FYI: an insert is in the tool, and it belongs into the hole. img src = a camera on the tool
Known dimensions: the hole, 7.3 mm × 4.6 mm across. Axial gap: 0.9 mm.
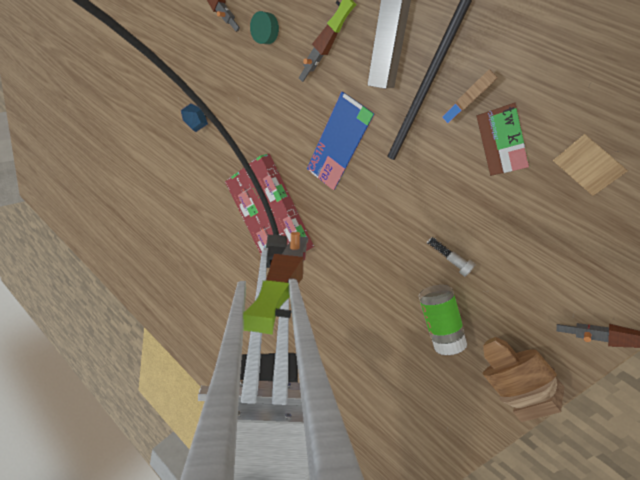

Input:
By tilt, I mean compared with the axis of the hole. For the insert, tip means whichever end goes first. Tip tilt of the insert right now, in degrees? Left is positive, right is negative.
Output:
-13°
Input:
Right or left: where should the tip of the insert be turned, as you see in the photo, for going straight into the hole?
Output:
left
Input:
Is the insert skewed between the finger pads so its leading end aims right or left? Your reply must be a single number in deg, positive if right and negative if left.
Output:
17
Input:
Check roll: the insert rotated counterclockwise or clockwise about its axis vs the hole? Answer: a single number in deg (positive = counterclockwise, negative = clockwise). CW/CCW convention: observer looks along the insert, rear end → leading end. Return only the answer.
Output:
5
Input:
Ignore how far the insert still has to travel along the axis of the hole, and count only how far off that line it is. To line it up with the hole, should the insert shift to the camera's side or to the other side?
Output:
the other side
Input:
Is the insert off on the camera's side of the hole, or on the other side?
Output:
the camera's side
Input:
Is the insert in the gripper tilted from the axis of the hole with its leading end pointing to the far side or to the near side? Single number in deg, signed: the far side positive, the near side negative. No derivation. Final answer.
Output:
1
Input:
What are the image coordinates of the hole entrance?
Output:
[275, 263]
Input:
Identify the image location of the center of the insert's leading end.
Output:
[303, 239]
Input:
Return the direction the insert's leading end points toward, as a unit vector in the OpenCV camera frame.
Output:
[0.18, -0.38, 0.91]
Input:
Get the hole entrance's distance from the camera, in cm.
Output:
23.0 cm
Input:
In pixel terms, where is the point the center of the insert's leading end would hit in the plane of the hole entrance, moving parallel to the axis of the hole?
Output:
[303, 239]
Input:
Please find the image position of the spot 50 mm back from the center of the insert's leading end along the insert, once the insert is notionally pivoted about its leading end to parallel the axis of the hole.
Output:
[306, 282]
